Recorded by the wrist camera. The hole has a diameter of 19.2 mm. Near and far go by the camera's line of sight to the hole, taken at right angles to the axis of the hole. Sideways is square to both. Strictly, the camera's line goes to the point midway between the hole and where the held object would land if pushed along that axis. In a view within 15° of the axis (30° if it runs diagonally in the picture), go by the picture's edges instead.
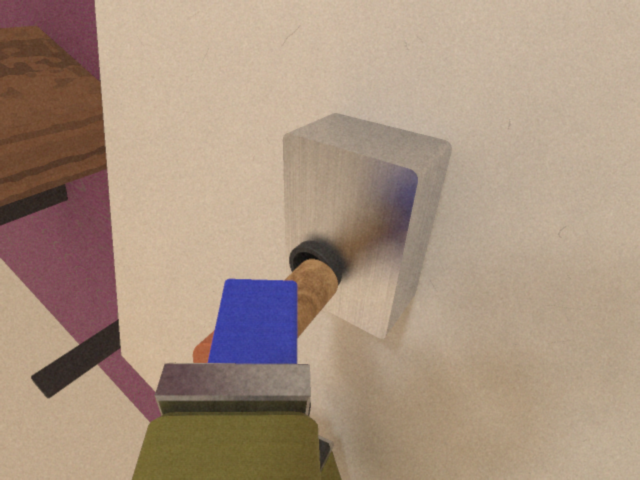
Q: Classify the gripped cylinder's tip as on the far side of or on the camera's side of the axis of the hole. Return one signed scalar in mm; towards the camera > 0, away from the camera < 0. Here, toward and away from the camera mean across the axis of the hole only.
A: 1.8
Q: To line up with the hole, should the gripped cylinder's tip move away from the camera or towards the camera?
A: Away
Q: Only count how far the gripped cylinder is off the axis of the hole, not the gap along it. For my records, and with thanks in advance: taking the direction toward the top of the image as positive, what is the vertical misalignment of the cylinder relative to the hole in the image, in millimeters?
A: -4.2 mm
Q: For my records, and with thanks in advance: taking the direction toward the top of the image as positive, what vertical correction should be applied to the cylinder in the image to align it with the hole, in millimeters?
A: +4.2 mm
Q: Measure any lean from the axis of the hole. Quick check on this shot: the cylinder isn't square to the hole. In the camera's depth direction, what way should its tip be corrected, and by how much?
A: Toward the camera, 7°
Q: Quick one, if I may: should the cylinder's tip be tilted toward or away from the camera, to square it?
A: Toward
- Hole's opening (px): (310, 271)
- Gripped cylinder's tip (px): (317, 279)
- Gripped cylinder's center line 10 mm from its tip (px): (305, 292)
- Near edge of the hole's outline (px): (321, 261)
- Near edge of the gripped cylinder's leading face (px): (330, 268)
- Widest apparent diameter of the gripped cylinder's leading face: 45 px
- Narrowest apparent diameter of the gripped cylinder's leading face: 32 px
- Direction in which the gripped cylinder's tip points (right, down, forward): [0.48, -0.43, 0.77]
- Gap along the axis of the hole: 1.3 mm
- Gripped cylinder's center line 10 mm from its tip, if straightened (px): (303, 292)
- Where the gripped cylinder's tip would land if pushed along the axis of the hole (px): (319, 277)
